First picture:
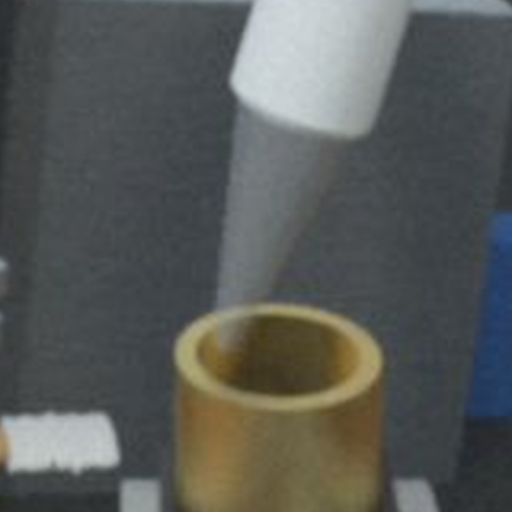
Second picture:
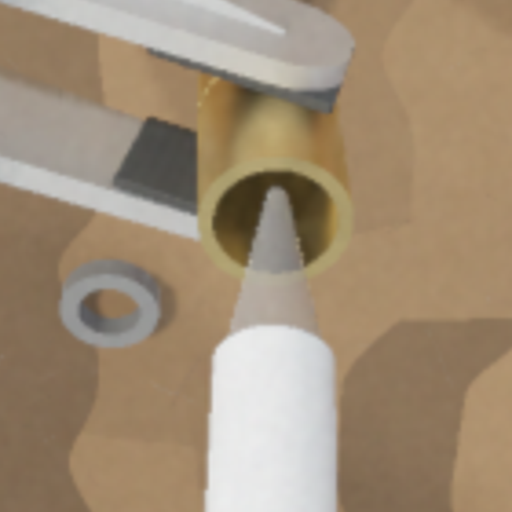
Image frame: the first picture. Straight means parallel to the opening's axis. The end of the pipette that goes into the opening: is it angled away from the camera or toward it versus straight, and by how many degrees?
Toward the camera, 3°
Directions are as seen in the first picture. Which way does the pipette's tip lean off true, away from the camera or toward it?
Toward
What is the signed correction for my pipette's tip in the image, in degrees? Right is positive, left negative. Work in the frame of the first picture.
17°
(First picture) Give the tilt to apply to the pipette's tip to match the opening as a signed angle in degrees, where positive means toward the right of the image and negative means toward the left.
+17°
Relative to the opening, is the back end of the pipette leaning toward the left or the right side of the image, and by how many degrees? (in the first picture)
Toward the right side, 17 degrees
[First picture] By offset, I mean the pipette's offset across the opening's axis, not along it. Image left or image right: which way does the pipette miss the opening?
Image left
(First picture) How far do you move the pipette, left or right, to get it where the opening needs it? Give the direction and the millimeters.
4.4 mm right
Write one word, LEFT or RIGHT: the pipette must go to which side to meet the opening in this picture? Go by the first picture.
RIGHT
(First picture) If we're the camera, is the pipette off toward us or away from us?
toward us
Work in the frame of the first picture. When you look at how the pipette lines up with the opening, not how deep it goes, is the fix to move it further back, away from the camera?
Yes
